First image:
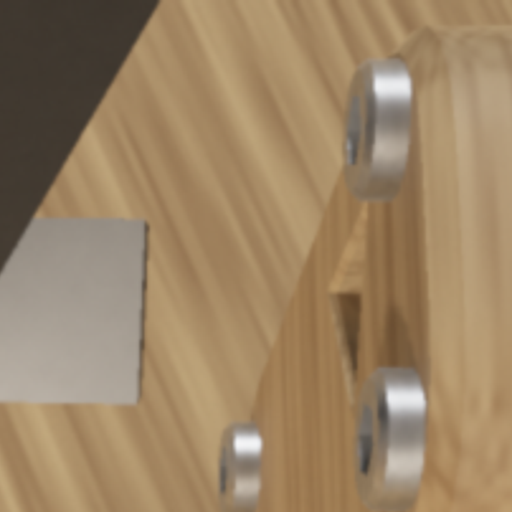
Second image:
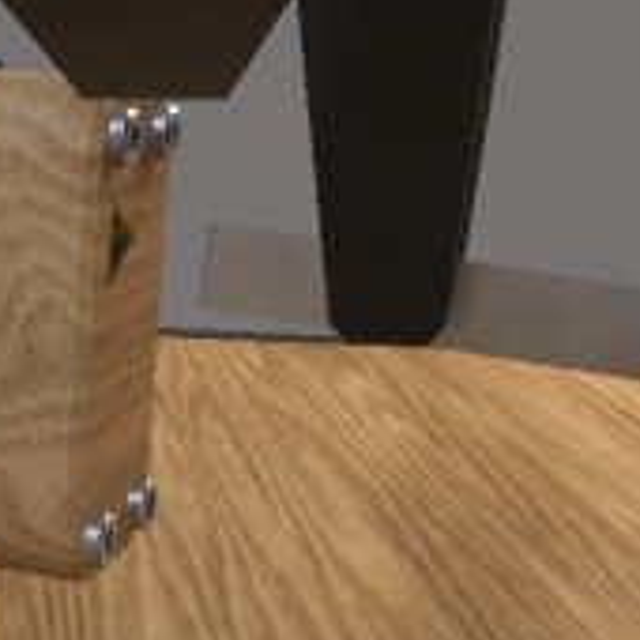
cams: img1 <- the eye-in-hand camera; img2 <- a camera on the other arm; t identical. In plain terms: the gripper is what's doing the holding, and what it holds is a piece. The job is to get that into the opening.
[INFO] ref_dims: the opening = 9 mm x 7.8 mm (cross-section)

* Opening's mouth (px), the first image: [349, 302]
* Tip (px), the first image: [143, 307]
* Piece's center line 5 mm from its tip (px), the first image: [37, 306]
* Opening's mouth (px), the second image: [119, 245]
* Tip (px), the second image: [212, 262]
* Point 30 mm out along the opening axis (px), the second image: [422, 277]
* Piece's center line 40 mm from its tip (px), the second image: [625, 327]
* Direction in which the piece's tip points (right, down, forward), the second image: [-0.95, -0.15, 0.28]
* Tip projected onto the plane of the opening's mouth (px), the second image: [119, 252]
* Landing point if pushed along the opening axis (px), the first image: [346, 309]

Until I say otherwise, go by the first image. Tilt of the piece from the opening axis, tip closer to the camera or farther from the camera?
Closer

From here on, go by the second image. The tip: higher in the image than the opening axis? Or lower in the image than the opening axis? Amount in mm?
Lower, 0.7 mm

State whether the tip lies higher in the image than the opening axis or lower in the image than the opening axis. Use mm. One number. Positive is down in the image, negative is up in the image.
+0.7
